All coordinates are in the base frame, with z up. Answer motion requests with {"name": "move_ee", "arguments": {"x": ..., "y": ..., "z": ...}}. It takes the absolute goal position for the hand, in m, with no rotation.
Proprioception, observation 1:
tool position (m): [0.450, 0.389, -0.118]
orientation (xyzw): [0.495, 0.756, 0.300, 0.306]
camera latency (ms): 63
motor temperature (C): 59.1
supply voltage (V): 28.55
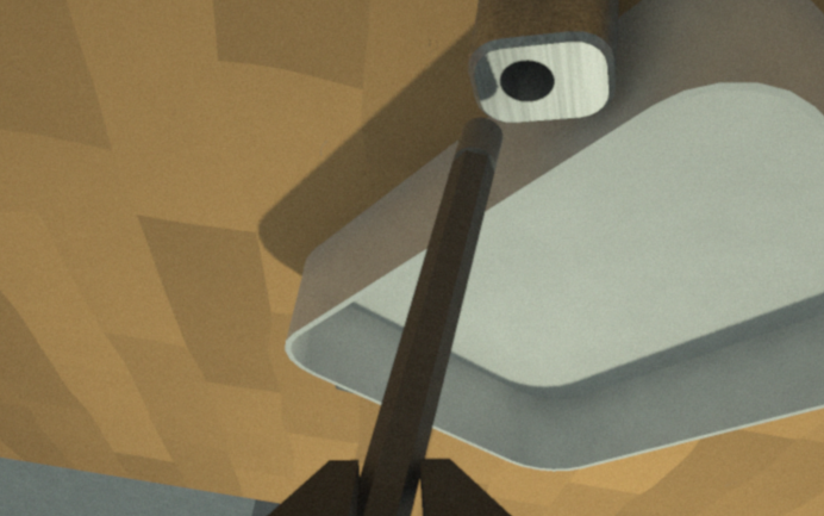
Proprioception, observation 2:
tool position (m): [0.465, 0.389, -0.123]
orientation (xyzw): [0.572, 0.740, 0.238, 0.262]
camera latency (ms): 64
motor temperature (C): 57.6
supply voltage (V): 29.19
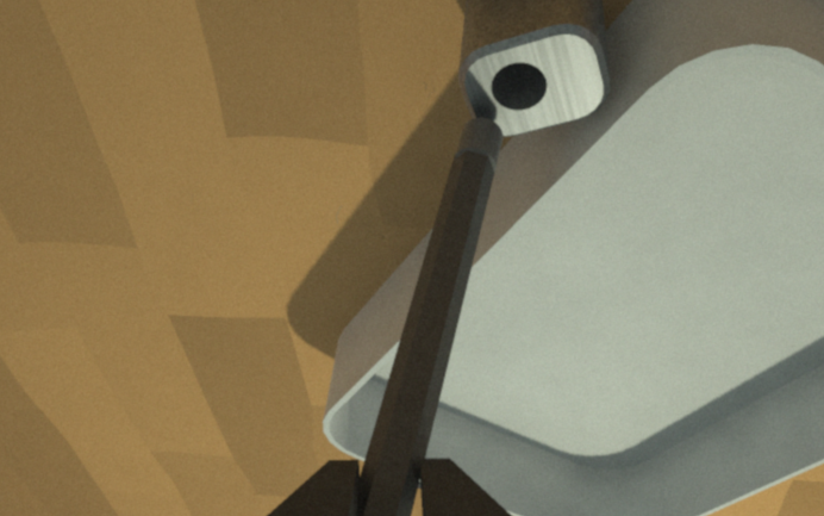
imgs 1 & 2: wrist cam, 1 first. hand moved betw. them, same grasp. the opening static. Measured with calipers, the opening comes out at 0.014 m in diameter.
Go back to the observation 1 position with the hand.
{"name": "move_ee", "arguments": {"x": 0.450, "y": 0.389, "z": -0.118}}
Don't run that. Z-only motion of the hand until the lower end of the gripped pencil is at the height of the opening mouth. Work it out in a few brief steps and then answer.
Now at [0.465, 0.389, -0.123]
Move by [0.000, 0.000, -0.003]
x: 0.465 + 0.000 = 0.465
y: 0.389 + 0.000 = 0.389
z: -0.123 - 0.003 = -0.126
Answer: {"name": "move_ee", "arguments": {"x": 0.465, "y": 0.389, "z": -0.126}}
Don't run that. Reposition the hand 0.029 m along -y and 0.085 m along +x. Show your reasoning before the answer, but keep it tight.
Now at [0.465, 0.389, -0.123]
Move by [0.085, -0.029, 0.000]
x: 0.465 + 0.085 = 0.550
y: 0.389 - 0.029 = 0.360
z: -0.123 + 0.000 = -0.123
Answer: {"name": "move_ee", "arguments": {"x": 0.550, "y": 0.360, "z": -0.123}}
